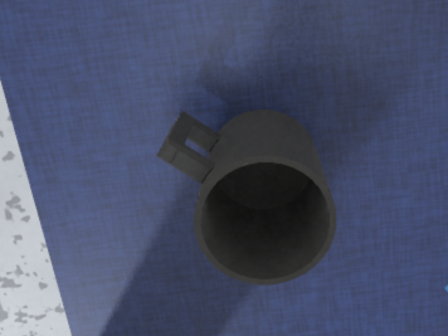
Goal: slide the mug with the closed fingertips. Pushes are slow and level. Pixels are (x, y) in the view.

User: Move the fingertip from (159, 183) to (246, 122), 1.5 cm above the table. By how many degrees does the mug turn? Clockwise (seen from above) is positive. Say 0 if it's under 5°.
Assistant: 34
